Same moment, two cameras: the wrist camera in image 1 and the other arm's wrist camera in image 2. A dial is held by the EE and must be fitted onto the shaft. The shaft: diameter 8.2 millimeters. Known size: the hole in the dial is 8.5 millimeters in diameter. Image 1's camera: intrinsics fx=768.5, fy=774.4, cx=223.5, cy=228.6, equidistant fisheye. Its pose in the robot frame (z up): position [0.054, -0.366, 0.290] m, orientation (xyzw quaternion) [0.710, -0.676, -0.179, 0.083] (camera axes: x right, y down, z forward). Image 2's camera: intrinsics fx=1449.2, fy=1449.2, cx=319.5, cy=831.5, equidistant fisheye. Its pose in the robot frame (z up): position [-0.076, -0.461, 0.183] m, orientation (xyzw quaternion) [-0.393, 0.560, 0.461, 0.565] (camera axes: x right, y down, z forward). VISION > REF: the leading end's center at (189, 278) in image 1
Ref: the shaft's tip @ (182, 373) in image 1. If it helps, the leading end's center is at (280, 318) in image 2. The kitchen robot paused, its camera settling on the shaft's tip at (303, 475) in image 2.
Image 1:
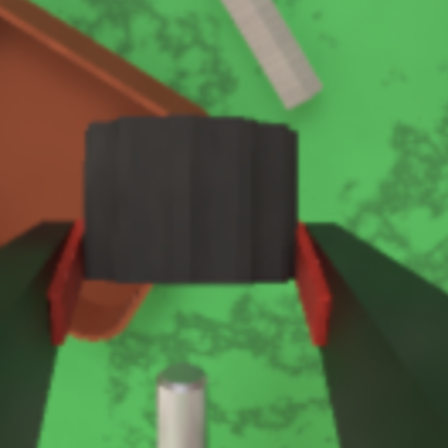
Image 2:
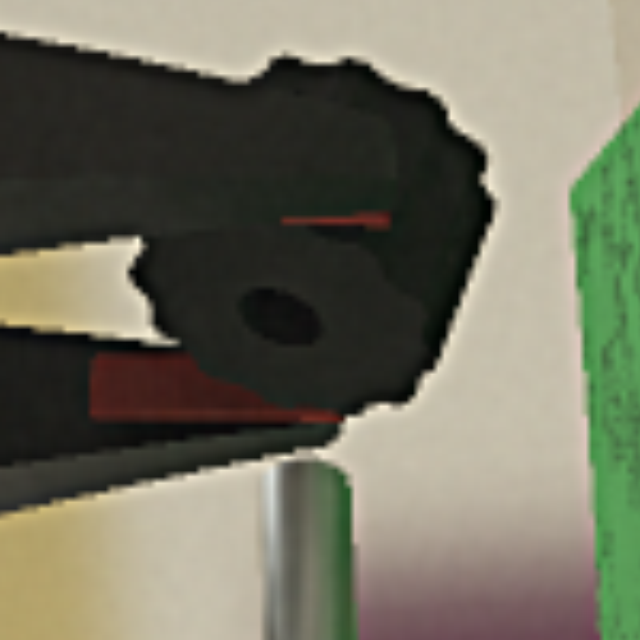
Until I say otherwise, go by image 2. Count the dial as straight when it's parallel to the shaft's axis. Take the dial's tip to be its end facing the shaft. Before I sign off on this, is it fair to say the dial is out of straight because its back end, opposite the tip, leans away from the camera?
Yes

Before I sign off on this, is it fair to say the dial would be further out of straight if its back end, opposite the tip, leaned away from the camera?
Yes

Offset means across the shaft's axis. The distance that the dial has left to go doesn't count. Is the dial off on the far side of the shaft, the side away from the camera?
No

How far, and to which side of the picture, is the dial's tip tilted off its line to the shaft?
21° to the left

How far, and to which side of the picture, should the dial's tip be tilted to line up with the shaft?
21° to the right

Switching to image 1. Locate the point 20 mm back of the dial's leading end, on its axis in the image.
(191, 138)

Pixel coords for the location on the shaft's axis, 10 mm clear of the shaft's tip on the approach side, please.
(182, 316)

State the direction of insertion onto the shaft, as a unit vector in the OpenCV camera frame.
[-0.02, 0.93, 0.36]

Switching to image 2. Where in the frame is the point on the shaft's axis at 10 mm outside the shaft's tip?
(300, 383)

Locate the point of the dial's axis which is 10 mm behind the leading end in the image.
(314, 243)

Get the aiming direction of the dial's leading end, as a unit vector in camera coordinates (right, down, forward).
[-0.32, 0.90, -0.28]

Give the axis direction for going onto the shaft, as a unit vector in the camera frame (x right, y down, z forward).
[0.04, 0.96, -0.27]

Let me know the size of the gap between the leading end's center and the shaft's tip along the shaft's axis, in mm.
16.9 mm

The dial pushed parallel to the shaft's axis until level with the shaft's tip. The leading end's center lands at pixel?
(285, 470)

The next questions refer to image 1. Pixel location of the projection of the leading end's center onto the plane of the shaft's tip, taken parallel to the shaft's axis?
(188, 379)
